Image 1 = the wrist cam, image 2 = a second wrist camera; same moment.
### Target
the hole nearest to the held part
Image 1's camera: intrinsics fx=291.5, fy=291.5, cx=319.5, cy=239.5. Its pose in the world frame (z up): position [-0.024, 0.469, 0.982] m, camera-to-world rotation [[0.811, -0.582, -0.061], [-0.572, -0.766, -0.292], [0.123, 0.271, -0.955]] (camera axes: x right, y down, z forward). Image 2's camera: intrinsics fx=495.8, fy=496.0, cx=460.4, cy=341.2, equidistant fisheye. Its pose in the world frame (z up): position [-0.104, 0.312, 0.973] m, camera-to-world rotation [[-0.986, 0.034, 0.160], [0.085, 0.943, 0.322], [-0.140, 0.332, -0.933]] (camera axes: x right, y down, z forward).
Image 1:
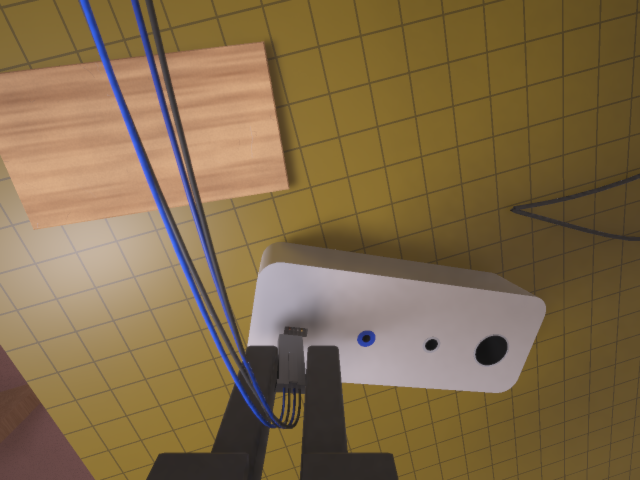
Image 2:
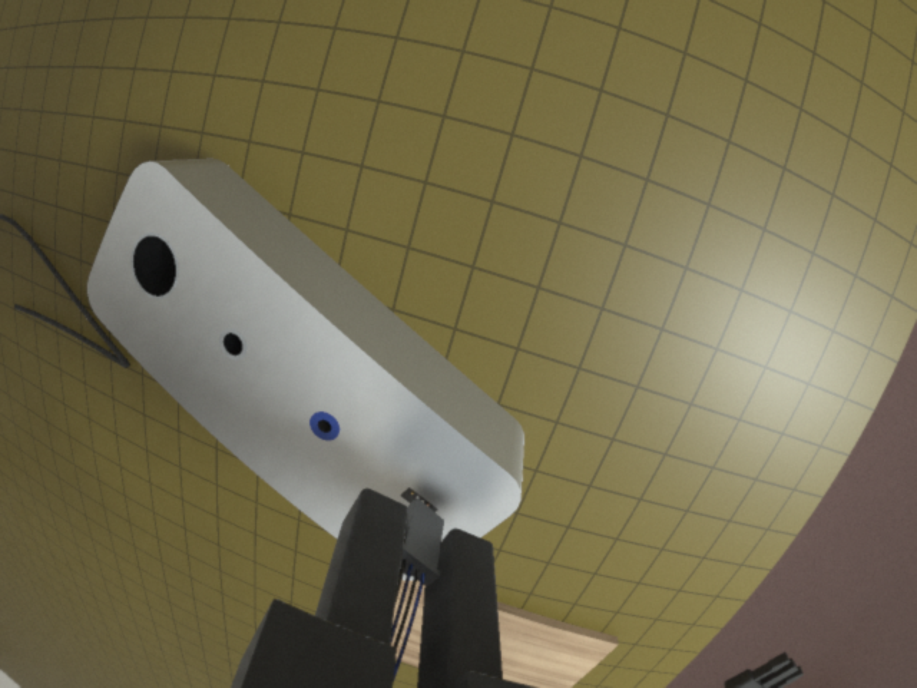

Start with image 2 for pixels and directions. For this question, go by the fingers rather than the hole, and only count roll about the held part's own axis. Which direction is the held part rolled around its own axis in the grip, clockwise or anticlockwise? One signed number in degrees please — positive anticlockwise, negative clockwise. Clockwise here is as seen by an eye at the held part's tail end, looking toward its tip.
-14
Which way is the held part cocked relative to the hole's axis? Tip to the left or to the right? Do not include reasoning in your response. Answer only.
left
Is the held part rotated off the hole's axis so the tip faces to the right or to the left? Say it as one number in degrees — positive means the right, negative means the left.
-3
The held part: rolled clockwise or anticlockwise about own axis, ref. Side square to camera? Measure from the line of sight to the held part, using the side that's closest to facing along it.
clockwise
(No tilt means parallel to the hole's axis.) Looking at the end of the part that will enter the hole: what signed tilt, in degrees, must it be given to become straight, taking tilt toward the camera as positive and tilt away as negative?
10°
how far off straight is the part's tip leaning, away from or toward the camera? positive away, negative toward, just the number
+10°
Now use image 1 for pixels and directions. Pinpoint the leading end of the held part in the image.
(290, 338)
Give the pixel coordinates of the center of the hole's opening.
(295, 331)
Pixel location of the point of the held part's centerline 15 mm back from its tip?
(291, 364)
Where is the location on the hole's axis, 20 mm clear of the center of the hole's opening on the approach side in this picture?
(298, 359)
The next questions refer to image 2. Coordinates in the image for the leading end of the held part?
(426, 513)
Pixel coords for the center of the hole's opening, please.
(419, 502)
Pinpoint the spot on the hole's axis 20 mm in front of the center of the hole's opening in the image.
(403, 547)
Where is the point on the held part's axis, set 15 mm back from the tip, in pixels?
(419, 541)
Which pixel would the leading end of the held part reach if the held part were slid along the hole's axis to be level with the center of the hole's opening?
(428, 505)
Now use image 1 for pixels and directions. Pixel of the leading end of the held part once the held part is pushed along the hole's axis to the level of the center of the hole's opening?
(289, 333)
